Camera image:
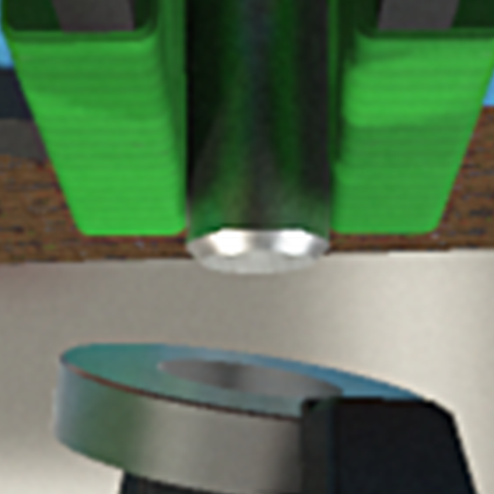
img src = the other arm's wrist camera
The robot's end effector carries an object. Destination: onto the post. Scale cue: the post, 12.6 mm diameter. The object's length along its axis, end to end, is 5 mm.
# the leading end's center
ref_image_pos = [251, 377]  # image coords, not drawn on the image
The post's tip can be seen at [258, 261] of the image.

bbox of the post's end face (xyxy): [201, 249, 314, 272]
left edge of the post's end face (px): [201, 262]
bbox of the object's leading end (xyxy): [60, 341, 440, 421]
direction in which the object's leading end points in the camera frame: [0.14, -0.96, -0.23]
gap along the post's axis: 12.9 mm
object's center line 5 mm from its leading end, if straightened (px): [252, 449]
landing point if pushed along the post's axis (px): [248, 196]
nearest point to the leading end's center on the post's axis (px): [260, 407]
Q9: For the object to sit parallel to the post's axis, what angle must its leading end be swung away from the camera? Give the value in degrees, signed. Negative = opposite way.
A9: 15
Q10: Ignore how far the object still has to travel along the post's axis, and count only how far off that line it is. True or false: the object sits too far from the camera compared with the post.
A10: False
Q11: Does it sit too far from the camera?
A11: No.
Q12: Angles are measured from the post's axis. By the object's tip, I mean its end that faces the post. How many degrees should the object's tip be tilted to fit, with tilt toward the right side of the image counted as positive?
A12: -9°
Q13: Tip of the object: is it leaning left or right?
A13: Right.
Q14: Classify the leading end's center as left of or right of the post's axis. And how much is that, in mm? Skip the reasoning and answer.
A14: 0.7 mm left
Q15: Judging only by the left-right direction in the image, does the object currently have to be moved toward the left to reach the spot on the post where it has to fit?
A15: No
